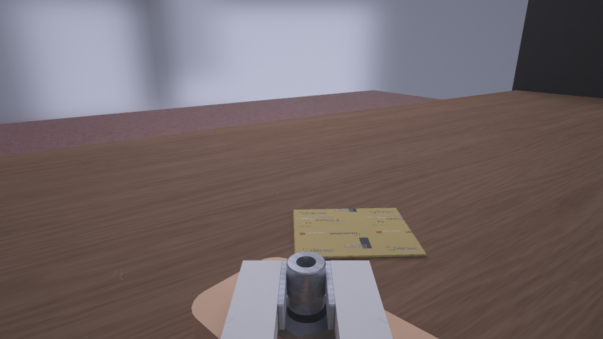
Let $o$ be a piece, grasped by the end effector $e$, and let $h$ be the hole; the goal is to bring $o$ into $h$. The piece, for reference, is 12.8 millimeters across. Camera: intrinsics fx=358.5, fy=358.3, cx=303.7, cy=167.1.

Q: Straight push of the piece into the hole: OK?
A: Yes. It's lined up and straight, so push it straight in.

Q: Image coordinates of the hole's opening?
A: (306, 305)

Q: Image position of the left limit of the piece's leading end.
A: (287, 301)

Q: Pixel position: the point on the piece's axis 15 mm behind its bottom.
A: (306, 263)

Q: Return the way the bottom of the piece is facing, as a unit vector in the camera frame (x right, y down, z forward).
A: [0.00, 0.95, 0.33]

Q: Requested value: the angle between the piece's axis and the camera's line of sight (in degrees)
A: 50°

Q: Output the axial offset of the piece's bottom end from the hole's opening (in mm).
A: 1.5 mm

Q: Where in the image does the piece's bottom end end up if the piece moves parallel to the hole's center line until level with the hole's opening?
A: (306, 305)
